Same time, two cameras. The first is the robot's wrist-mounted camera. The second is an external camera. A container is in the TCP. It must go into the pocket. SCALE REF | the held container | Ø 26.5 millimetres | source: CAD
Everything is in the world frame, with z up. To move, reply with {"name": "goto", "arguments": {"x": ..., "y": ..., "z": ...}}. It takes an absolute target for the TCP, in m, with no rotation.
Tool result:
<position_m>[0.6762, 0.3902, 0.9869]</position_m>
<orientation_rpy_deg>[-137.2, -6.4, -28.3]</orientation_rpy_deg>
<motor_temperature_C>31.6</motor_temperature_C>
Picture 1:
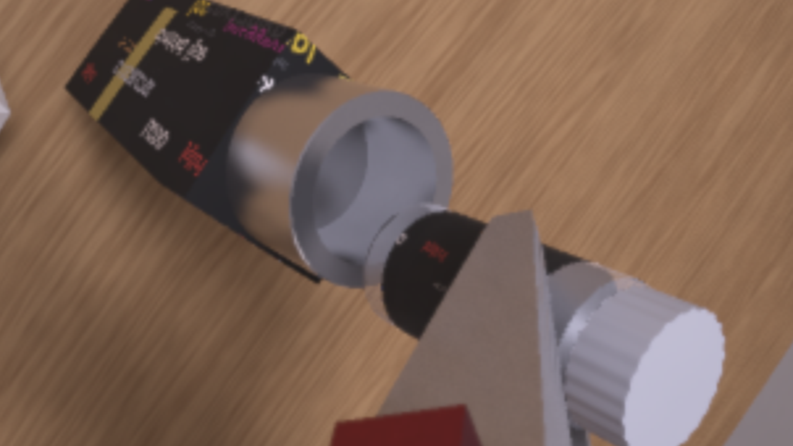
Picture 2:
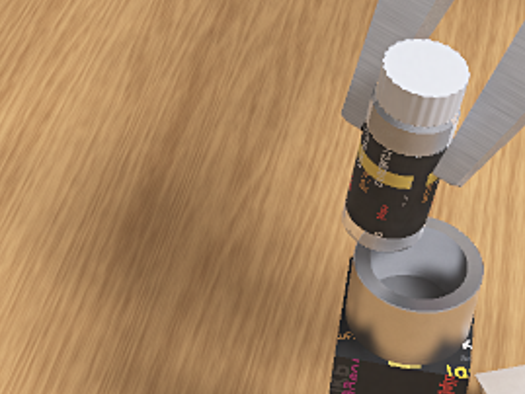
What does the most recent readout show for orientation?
[-137.2, -6.4, -28.3]
